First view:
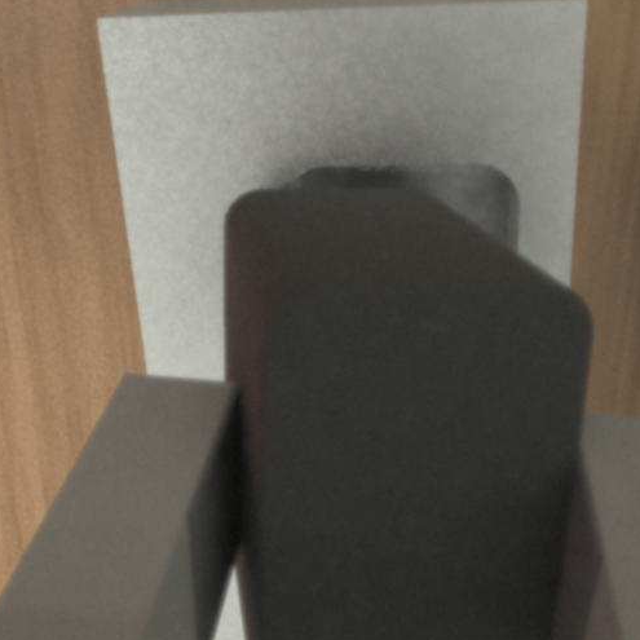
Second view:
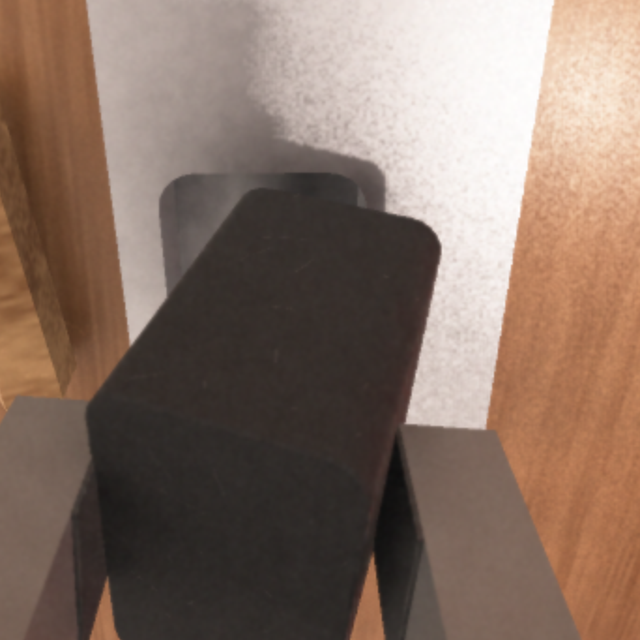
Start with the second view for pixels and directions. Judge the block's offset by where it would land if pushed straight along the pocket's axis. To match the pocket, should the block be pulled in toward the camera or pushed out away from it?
Pushed out
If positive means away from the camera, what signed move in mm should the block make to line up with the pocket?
+0.8 mm
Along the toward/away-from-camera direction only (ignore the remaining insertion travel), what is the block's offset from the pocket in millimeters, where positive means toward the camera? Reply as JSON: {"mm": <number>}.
{"mm": 0.8}
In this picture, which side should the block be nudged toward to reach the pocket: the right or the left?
It should be nudged toward the left.
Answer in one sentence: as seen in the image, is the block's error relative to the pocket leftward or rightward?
Its error is rightward.
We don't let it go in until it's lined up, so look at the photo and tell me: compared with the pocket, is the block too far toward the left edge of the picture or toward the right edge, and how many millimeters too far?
Toward the right edge, 10.3 mm
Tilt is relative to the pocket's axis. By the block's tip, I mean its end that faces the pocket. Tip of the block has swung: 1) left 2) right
2
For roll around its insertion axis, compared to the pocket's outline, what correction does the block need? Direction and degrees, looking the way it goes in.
Counterclockwise 5°
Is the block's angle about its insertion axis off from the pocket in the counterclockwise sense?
No.
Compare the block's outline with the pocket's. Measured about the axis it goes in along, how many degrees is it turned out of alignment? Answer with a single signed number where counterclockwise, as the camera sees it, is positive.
-5 degrees
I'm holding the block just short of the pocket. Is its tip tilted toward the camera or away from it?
Toward the camera.
